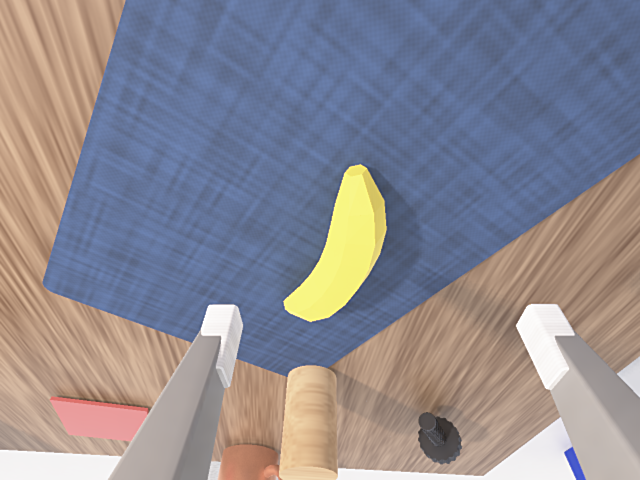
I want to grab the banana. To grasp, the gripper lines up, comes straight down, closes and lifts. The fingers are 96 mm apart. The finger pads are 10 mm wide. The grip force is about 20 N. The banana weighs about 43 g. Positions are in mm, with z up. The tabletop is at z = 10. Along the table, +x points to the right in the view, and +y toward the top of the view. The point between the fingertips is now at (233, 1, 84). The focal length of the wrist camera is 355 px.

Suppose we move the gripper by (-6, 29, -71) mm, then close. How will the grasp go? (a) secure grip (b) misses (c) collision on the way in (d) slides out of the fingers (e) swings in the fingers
b
